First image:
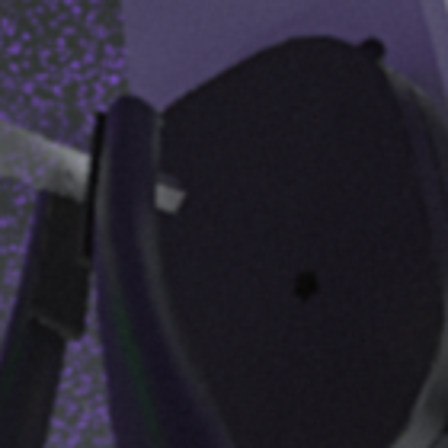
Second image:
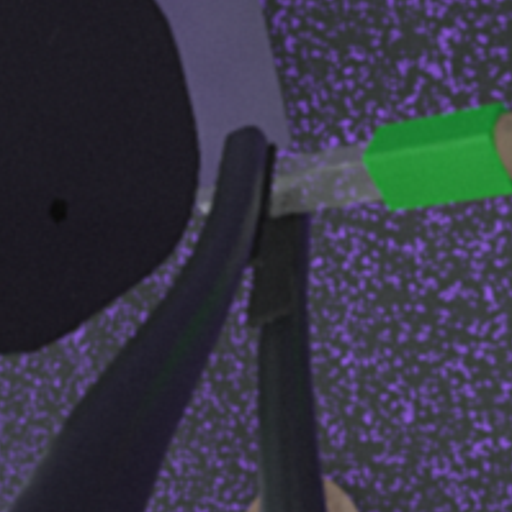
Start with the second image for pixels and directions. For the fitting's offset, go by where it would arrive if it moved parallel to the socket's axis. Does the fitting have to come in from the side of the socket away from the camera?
Yes

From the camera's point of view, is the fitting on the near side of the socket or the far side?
The far side.

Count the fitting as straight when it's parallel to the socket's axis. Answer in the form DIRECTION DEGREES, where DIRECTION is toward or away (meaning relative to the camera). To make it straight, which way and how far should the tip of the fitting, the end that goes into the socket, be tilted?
toward 3

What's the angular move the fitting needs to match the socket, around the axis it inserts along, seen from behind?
17 degrees clockwise

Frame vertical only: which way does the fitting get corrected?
Toward the bottom

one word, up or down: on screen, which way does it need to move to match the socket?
down

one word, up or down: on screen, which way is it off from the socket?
up

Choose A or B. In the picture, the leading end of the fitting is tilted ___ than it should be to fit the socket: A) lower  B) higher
A

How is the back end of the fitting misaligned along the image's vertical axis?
Tilted up
